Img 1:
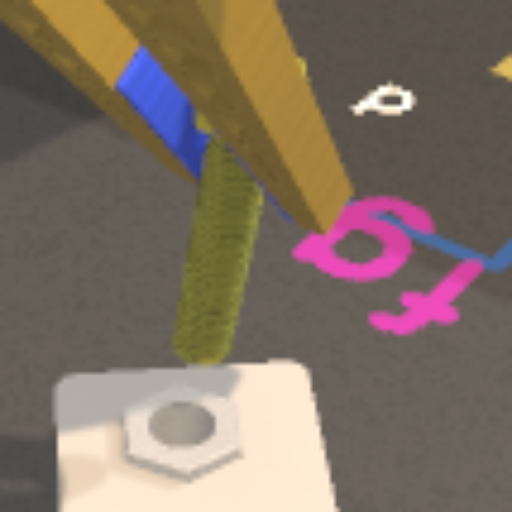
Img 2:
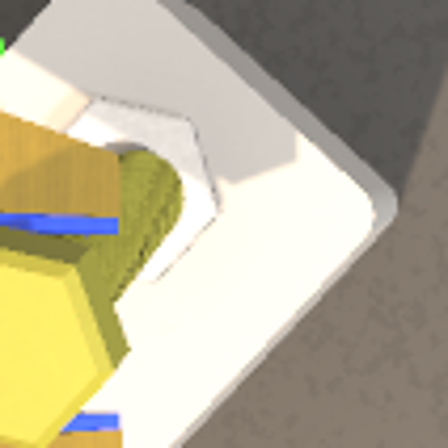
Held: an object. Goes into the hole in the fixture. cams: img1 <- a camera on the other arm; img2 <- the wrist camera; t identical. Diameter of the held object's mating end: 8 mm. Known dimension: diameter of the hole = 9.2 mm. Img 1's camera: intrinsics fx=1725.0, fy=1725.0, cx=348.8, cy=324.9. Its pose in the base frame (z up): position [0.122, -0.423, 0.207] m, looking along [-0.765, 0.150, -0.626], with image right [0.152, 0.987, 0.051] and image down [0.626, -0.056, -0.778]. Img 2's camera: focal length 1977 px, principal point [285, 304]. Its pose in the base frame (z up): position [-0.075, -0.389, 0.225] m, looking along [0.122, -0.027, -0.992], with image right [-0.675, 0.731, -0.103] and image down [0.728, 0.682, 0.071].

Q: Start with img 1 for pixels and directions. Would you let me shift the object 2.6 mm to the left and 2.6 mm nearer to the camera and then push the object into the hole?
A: Not yet. Tilt the object's tail end 8° to the left and 8° further from the camera, pivoting on its tip. Then make that move, and guide it straight in.
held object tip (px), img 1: [201, 344]
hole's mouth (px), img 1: [182, 424]
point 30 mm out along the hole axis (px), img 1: [180, 244]
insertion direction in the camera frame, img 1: [-0.05, 0.78, 0.63]
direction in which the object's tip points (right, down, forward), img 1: [-0.19, 0.67, 0.71]
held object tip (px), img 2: [140, 194]
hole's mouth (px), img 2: [122, 191]
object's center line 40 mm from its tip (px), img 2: [23, 323]
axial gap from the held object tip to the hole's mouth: 11.8 mm
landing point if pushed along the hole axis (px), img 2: [163, 192]
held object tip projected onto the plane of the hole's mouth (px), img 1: [201, 411]

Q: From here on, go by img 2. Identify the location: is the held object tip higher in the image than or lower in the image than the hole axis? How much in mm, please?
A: lower, 0.1 mm

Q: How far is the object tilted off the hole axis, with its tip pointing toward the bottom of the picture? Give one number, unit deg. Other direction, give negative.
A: -11

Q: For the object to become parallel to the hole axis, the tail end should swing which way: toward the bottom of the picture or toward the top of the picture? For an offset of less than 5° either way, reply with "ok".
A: up
